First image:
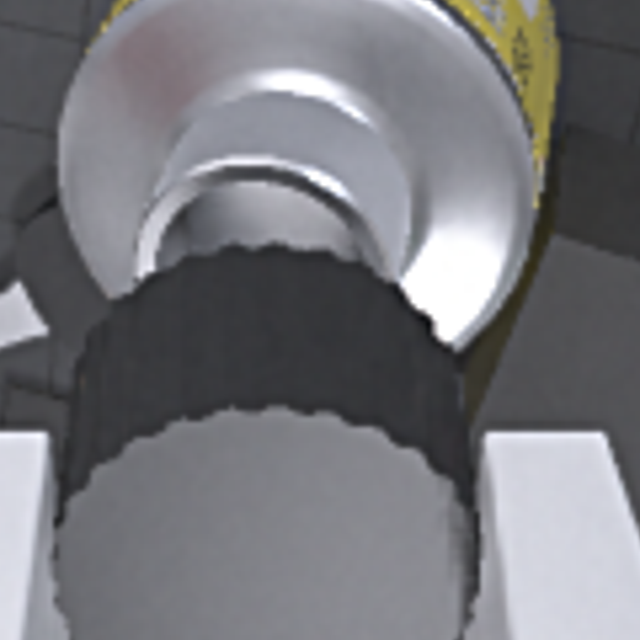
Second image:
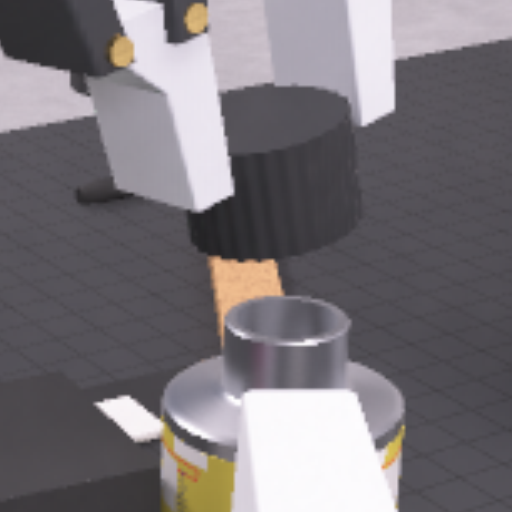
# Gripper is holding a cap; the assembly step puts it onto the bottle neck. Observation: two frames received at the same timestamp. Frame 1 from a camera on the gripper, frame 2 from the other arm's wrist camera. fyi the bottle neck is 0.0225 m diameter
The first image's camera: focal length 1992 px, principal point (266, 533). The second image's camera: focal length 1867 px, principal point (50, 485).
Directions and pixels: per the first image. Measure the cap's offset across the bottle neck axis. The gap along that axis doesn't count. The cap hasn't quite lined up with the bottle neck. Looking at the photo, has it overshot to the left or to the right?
It has overshot to the right.
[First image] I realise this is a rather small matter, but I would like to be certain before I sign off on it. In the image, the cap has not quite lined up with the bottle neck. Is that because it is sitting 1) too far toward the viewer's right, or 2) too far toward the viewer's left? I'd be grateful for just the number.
1
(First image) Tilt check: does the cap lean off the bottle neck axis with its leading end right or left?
left
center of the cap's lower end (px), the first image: (266, 408)
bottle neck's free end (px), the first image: (261, 280)
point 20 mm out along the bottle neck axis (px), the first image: (214, 410)
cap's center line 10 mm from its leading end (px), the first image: (266, 492)
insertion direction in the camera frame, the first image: [0.17, -0.60, 0.78]
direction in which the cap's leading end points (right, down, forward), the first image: [0.00, -0.66, 0.75]
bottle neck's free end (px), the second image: (286, 318)
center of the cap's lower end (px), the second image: (275, 223)
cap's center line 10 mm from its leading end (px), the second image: (268, 170)
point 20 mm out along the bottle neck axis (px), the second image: (291, 213)
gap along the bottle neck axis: 19 mm
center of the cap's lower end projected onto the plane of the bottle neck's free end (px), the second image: (271, 323)
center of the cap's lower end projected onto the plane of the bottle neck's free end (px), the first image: (306, 284)
